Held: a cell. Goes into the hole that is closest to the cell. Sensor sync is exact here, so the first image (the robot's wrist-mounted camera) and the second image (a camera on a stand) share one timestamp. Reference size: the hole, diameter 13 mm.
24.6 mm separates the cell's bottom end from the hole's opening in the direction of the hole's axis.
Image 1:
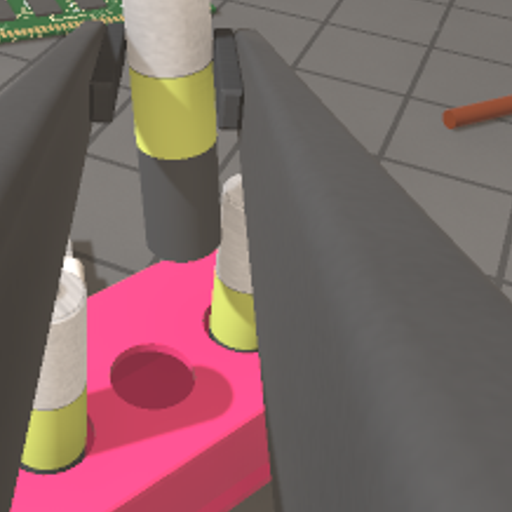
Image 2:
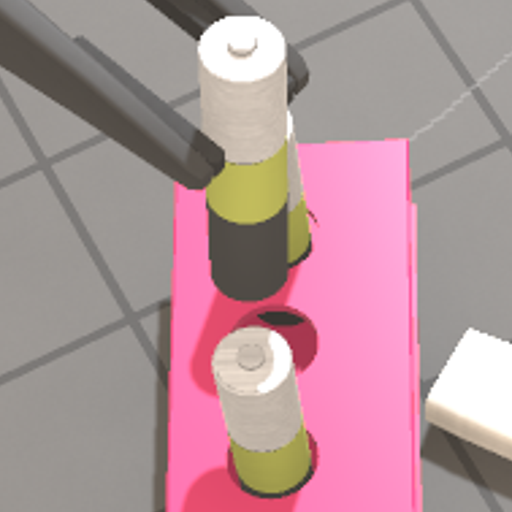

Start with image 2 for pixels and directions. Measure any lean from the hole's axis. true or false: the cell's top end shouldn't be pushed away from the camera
true

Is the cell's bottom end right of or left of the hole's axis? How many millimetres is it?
1 mm left

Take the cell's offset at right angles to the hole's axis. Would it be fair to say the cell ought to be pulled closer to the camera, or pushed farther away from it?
pushed

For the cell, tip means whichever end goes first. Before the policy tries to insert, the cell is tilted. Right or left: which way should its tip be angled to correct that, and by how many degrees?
Right, 6 degrees
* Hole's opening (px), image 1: (152, 375)
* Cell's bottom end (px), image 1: (184, 240)
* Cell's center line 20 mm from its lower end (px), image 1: (174, 117)
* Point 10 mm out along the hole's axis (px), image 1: (155, 326)
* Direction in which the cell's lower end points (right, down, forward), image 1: [0.07, 0.87, 0.49]
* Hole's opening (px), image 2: (273, 343)
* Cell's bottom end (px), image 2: (249, 271)
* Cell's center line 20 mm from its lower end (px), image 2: (246, 175)
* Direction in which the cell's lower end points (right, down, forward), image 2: [-0.02, 0.50, 0.87]
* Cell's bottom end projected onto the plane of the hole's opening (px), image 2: (268, 366)
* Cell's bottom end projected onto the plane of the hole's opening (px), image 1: (174, 366)

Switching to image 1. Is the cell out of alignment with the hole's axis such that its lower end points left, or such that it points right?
Right

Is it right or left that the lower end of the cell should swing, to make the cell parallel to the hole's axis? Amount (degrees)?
7° left

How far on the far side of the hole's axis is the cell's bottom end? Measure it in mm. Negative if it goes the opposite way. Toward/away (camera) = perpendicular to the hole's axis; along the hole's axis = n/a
2

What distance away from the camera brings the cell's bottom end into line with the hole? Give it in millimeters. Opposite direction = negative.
-2
